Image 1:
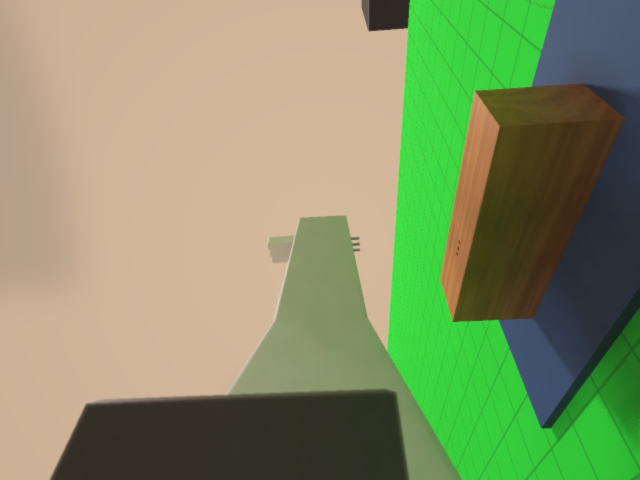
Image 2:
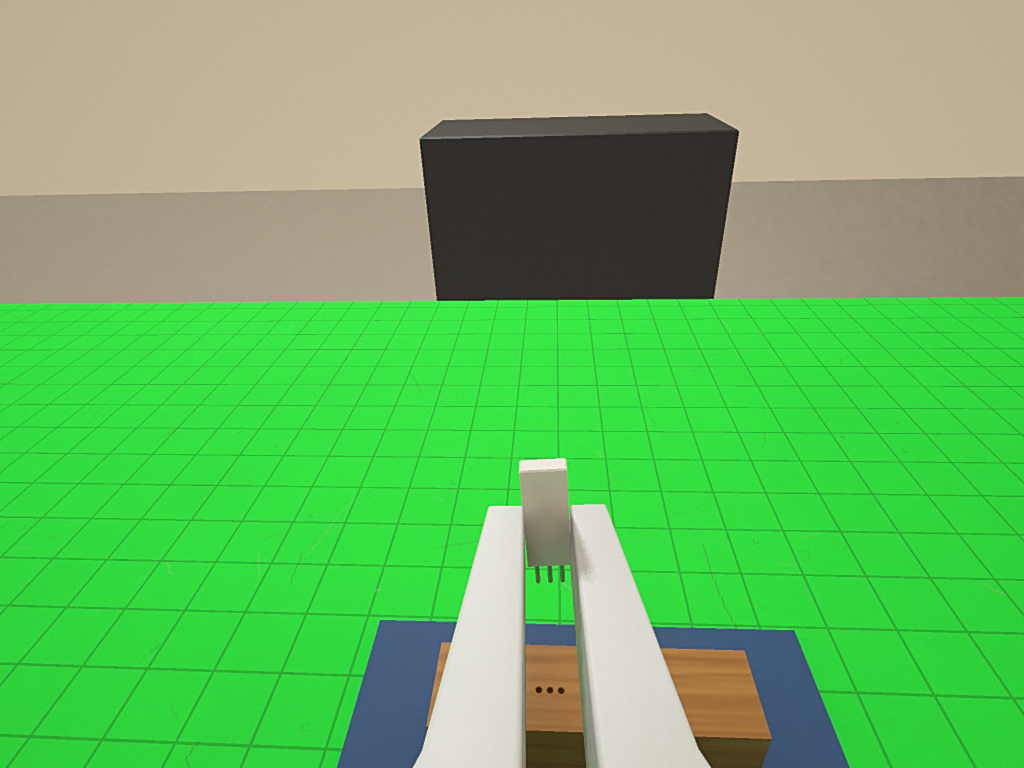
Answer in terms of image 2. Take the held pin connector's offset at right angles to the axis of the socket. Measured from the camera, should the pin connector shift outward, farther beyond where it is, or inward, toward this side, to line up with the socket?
Inward
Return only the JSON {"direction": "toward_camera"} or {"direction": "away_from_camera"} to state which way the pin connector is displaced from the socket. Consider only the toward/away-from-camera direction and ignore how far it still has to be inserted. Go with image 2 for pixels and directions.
{"direction": "away_from_camera"}
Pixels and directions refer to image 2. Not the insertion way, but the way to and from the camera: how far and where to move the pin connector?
4.4 mm closer to the camera
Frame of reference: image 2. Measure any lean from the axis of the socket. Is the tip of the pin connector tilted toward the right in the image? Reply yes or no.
yes
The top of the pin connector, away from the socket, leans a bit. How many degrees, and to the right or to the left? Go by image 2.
3° to the left
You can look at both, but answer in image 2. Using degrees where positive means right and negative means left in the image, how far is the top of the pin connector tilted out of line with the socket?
-3°
